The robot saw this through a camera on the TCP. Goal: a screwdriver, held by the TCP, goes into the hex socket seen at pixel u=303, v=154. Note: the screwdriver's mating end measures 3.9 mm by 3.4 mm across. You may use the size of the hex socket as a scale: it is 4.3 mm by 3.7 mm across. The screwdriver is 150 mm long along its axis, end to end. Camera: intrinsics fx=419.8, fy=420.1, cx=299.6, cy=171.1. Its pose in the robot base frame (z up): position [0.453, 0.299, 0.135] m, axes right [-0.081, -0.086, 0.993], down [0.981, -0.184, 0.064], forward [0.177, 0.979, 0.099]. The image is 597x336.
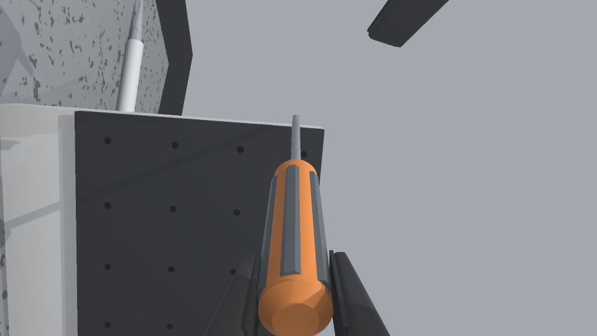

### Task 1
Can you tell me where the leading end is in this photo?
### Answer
(295, 117)

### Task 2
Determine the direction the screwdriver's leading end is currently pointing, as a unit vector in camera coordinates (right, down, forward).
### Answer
[-0.01, -0.39, 0.92]

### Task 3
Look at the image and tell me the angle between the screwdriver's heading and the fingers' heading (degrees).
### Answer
5.8°

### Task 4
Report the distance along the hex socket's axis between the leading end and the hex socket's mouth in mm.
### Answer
Unclear from nearly end-on: roughly 0 to 15 mm. A look from the side would help.

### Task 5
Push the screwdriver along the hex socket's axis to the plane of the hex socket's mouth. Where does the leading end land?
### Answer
(295, 117)

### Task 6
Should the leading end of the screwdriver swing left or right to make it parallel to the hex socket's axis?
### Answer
Left

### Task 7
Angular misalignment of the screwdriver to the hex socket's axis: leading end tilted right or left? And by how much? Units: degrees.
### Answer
Right, 4.3°

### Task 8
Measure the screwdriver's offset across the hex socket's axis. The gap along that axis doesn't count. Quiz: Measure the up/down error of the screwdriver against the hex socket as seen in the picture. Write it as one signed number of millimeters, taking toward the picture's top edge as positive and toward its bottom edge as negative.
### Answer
+19.9 mm

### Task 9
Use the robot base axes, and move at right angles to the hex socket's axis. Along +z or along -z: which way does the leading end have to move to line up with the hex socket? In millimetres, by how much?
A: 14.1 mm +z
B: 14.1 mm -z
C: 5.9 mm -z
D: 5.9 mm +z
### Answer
D

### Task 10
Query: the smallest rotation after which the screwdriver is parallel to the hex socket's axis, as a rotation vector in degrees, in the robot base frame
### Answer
[-3, 0, -12]

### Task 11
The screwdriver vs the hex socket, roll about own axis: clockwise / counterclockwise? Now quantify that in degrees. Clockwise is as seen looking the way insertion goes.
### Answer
Hard to tell from this view: probably between 9.0° clockwise and 24.0° counterclockwise. I'd look again from closer, or from another side.

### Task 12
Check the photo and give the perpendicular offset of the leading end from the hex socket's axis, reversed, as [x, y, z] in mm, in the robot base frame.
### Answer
[19.5, 0.0, 5.9]

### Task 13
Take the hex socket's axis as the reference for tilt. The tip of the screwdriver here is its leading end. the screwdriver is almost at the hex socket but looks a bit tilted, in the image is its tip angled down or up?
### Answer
its tip is angled up.

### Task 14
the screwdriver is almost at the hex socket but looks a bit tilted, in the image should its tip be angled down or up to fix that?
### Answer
its tip should be angled down.

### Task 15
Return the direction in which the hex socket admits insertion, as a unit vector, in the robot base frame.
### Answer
[0.00, 1.00, 0.00]
